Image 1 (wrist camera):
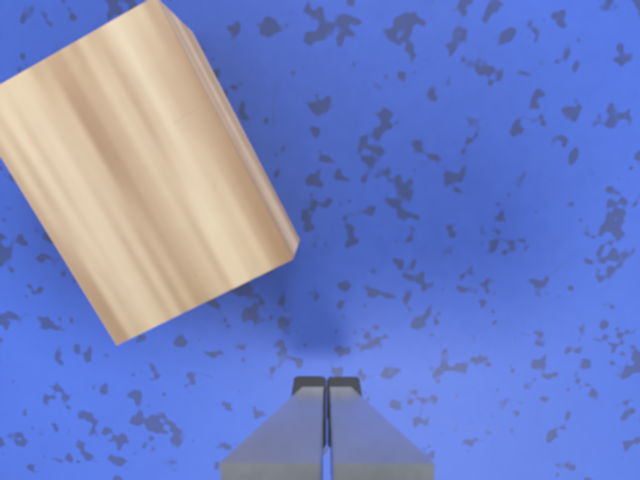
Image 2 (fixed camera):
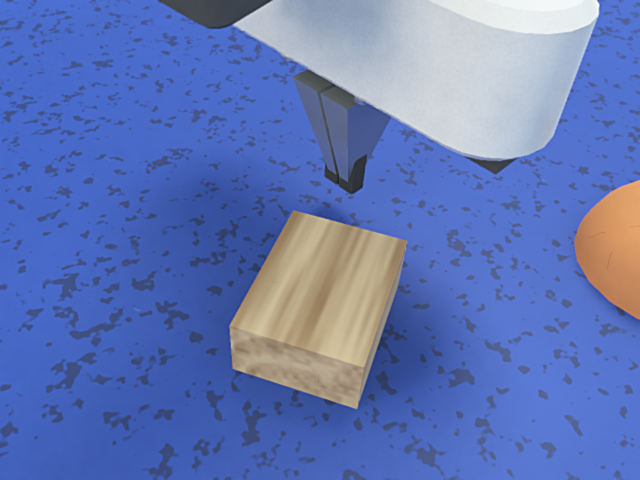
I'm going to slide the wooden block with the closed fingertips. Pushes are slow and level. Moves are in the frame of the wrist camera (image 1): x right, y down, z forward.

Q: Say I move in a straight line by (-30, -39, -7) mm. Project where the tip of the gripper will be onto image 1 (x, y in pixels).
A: (193, 224)

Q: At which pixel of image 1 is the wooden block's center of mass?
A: (156, 180)

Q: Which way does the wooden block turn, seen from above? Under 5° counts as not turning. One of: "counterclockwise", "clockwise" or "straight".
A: straight

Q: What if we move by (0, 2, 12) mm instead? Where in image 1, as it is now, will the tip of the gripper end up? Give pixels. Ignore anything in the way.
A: (325, 380)

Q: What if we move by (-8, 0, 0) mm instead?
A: (291, 389)

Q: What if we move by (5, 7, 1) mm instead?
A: (346, 416)
